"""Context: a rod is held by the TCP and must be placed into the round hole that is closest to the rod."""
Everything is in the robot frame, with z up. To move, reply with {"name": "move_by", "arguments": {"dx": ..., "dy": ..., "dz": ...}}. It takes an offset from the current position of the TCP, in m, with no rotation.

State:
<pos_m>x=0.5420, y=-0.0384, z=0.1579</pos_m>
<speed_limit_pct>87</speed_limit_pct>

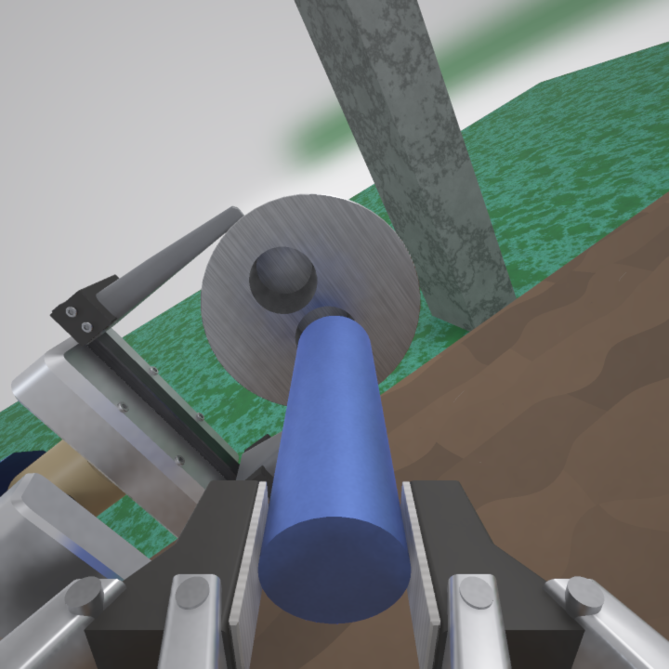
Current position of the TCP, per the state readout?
x=0.5420, y=-0.0384, z=0.1579
